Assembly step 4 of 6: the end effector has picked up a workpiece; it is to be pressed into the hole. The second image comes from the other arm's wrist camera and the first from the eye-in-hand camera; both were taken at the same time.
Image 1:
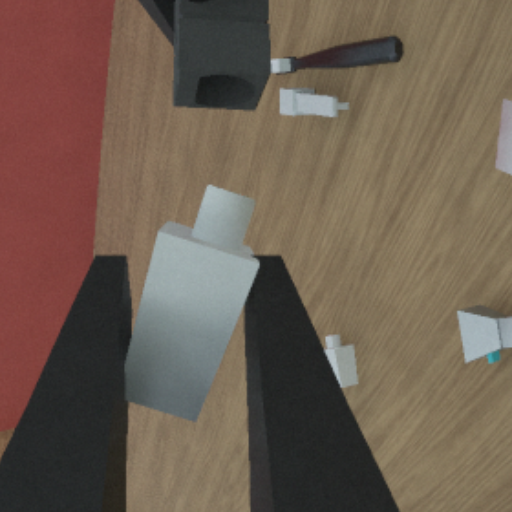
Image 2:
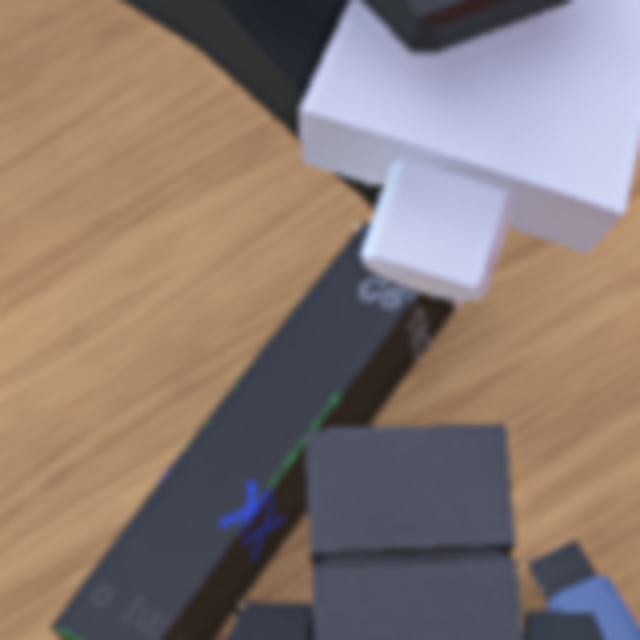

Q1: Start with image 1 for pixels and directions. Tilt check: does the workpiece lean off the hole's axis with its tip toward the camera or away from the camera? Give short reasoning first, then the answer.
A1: If it were straight, the workpiece would be seen about 72° from end-on
It's seen about 90° from end-on
Its back end leans 90 - 72 = 18° away from the camera, so its tip points toward the camera
=> toward
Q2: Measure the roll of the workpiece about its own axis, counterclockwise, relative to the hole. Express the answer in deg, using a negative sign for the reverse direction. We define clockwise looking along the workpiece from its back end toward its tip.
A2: 3
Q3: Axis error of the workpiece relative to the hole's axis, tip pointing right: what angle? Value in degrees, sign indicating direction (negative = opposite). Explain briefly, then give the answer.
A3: Tip at (225, 190)
30 mm back along its center line: (171, 357)
If it were straight, that would be at (225, 372)
The difference has a component of 56.5 px left
At about 6.07 px/mm, that's 56.5 / 6.07 = 9.3 mm
Its back end leans asin(9.3 / 30) = 18° that way, so its tip points right
=> 18
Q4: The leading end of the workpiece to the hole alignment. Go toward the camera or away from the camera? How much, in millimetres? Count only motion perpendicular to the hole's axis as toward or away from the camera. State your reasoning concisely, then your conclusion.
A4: Image 1: tip at (225, 190), hole at (219, 91)
Image 2: tip at (422, 278), hole at (402, 460)
Let g be the gap along the axis, d the offset away from image 1's camera, and s the offset to the right in image 1
s ≈ 0.9 mm
In image 1 it looks 16.3 mm out along the axis: 0.9 g + 0.44 d = 16.3
In image 2 it looks 2.6 mm across the axis (right is positive): 0.98 d - 0.19 s = 2.6
Solving: g = 16.7 mm, d = 2.8 mm
=> toward, 2.8 mm
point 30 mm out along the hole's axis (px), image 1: (220, 264)
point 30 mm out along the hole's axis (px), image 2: (383, 140)
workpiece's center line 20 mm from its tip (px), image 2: (492, 66)
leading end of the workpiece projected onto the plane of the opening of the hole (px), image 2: (435, 464)
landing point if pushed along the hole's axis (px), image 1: (224, 98)
